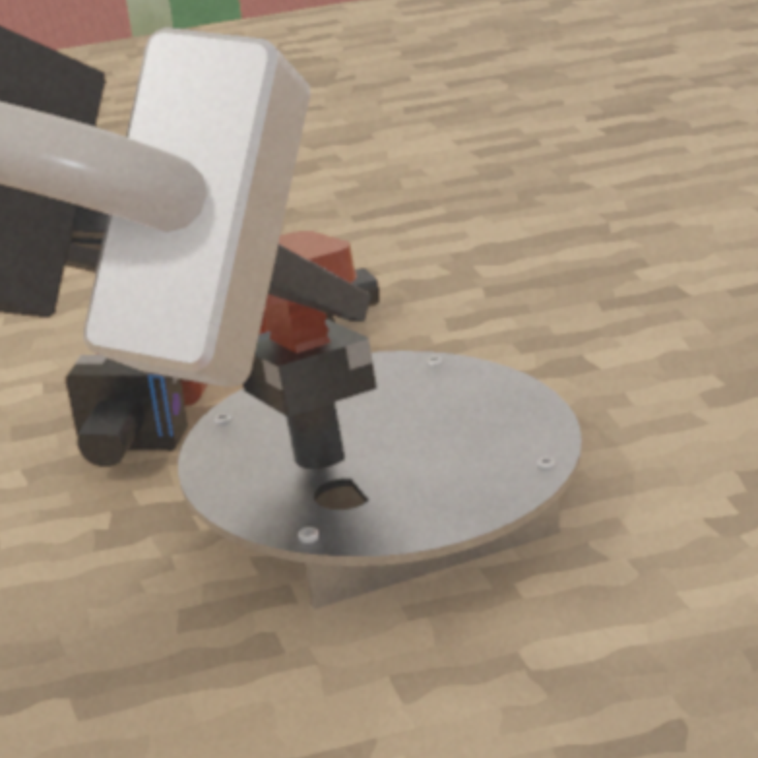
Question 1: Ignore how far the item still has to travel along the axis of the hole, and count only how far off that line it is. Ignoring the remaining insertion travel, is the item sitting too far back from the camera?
Yes.
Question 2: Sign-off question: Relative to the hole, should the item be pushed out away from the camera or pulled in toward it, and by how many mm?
In toward the camera, 14 mm
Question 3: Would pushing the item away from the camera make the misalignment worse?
Yes
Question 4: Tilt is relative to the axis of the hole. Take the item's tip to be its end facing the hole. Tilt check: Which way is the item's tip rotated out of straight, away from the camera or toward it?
The tip is rotated 10° toward the camera.
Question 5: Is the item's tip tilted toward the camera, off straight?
Yes.
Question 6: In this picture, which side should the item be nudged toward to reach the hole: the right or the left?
It should be nudged toward the right.
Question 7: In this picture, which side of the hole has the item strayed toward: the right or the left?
It has strayed toward the left.
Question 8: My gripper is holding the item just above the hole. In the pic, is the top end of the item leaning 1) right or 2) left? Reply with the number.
2
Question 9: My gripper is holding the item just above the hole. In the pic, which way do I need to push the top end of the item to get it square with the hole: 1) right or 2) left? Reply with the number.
1
